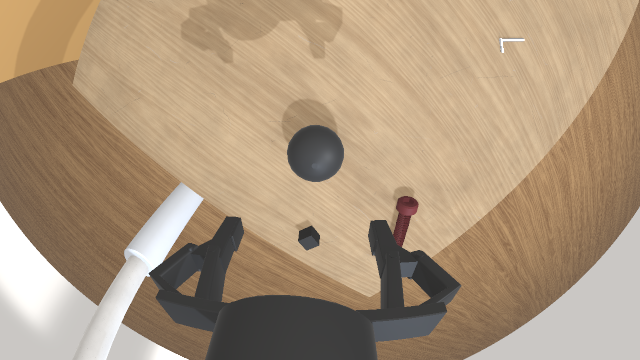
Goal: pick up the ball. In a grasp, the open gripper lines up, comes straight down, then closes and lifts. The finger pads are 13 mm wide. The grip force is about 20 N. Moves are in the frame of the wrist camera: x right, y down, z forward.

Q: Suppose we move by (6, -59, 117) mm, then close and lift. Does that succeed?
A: Yes

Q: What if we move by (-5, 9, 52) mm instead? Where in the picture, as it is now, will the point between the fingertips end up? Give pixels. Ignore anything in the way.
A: (302, 226)

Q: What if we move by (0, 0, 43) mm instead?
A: (308, 217)

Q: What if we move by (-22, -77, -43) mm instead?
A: (254, 83)

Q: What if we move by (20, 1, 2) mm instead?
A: (337, 228)

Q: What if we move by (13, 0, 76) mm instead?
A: (323, 211)

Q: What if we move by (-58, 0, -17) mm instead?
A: (207, 229)

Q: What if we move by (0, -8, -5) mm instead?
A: (304, 215)

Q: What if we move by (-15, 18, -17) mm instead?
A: (277, 263)
